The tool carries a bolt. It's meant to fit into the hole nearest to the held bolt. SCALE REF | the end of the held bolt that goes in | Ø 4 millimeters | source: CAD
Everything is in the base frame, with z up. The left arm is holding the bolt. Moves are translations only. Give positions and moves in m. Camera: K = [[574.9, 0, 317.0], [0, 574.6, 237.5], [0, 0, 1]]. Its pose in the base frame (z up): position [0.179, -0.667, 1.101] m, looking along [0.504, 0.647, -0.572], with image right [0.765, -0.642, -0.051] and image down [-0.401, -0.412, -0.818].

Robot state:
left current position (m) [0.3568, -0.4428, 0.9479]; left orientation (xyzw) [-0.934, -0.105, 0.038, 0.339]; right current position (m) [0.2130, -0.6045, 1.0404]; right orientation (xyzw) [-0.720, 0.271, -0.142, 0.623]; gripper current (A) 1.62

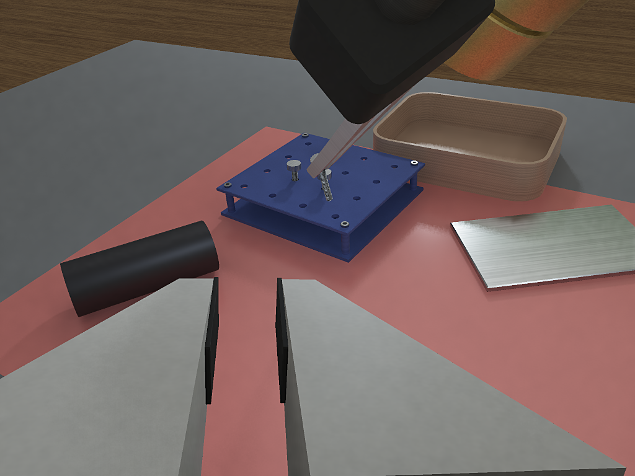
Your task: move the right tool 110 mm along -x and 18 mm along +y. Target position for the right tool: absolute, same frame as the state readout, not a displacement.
[0.1030, -0.5865, 1.0404]
